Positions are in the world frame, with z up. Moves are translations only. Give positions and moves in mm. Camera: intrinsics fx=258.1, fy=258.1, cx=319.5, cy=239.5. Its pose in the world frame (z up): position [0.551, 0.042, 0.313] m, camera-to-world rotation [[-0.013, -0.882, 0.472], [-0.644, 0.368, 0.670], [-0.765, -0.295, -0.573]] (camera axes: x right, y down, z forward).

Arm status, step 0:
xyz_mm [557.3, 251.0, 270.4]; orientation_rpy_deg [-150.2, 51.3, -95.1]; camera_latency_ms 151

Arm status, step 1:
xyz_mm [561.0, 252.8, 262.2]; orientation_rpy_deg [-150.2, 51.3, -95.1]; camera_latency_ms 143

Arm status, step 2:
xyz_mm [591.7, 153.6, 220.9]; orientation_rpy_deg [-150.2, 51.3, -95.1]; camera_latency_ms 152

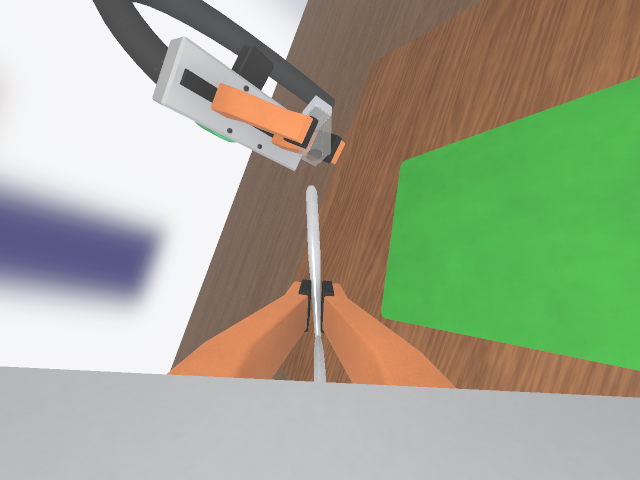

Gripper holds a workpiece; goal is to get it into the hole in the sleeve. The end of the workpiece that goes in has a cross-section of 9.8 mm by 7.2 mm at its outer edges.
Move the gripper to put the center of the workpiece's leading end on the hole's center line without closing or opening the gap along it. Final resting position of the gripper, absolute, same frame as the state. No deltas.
[591.6, 151.8, 221.5]
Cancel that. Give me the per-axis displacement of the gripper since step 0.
[34.4, -97.4, -49.5]
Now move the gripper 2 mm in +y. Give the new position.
[591.7, 155.6, 220.9]
